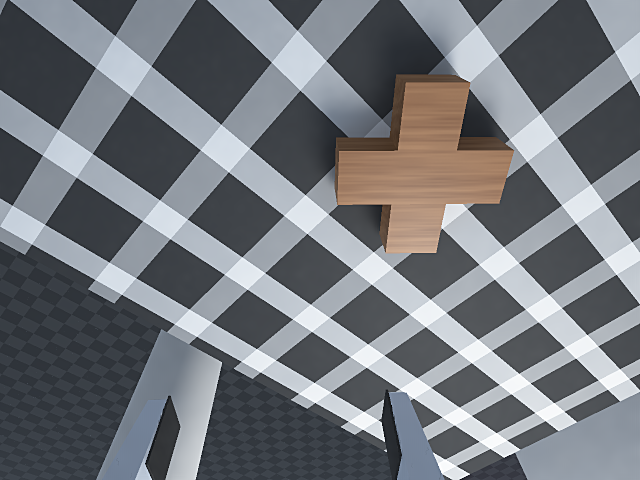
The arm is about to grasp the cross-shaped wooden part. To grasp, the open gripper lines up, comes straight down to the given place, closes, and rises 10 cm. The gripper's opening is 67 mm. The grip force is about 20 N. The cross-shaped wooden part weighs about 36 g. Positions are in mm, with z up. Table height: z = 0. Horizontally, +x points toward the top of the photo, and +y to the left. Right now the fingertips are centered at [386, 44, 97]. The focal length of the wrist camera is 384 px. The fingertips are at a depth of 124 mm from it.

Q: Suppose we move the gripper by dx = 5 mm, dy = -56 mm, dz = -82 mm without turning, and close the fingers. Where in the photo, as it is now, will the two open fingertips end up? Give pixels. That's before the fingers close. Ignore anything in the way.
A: [334, 252] and [467, 250]

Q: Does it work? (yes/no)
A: yes
